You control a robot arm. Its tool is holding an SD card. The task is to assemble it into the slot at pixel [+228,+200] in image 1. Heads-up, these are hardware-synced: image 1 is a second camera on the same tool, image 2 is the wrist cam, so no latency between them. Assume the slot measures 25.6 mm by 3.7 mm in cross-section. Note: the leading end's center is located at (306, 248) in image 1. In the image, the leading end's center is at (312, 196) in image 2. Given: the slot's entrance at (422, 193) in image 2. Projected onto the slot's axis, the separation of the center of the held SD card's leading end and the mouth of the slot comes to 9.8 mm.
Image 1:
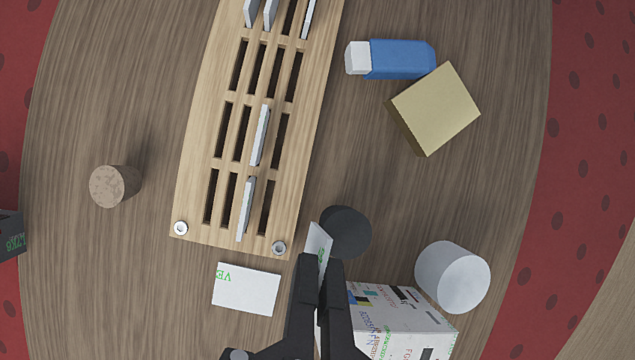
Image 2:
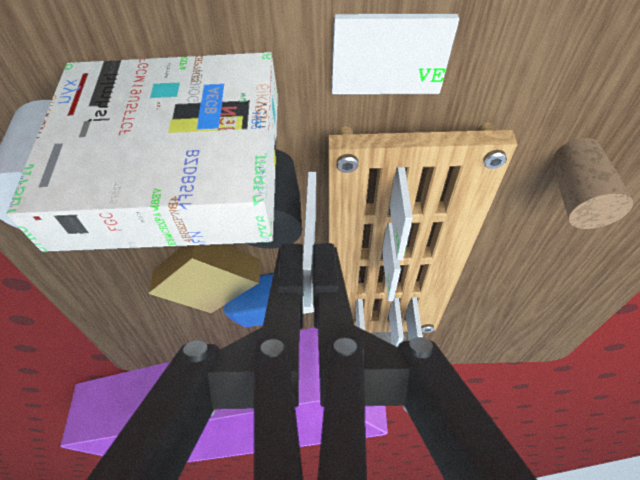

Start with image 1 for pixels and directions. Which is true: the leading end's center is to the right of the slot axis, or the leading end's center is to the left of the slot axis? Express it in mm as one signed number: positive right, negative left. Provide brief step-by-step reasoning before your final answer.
Leading end at (306, 248), slot at (228, 200)
Gap along the axis ≈ 9.8 mm
Pushed straight in, it lands at (304, 242)
Its miss has a component of 75.5 px right
Scale that way ≈ 2.22 px/mm
Offset = 75.5 / 2.22 = 34.0 mm
Final answer: 34.0
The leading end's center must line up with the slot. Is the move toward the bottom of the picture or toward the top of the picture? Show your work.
Leading end at (306, 248), slot at (228, 200)
Gap along the axis ≈ 9.8 mm
Pushed straight in, it lands at (304, 242)
Its miss has a component of 43.1 px toward the bottom of the picture
Scale that way ≈ 2.18 px/mm
Offset = 43.1 / 2.18 = 19.8 mm
Final answer: up
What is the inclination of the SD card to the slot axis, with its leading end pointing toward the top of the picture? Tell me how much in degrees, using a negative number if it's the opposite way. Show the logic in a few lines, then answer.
Leading end at (306, 248)
30 mm back along its center line: (320, 271)
If it were straight, that would be at (315, 273)
The difference has a component of 2.2 px toward the top of the picture
At about 2.69 px/mm, that's 2.2 / 2.69 = 0.8 mm
Its rear end leans asin(0.8 / 30) = 2° that way, so its leading end points toward the bottom of the picture
Final answer: -2
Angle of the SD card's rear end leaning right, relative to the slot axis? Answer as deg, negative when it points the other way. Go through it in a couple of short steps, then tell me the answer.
Leading end at (306, 248)
30 mm back along its center line: (320, 271)
If it were straight, that would be at (315, 273)
The difference has a component of 5.7 px right
At about 2.89 px/mm, that's 5.7 / 2.89 = 2.0 mm
Its rear end leans asin(2.0 / 30) = 4° that way, so its leading end points left
Final answer: 4
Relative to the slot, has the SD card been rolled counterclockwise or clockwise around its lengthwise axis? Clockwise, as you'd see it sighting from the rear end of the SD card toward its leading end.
clockwise
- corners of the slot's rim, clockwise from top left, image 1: (229, 171), (238, 173), (228, 228), (220, 227)
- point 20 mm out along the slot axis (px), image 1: (221, 208)
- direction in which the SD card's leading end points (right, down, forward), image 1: [-0.19, -0.06, 0.98]
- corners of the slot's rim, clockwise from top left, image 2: (423, 167), (434, 167), (422, 215), (412, 215)
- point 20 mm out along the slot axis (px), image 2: (431, 242)
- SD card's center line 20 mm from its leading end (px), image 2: (309, 252)
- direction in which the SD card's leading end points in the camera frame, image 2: [0.04, -0.85, 0.52]
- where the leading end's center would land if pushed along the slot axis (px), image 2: (311, 172)
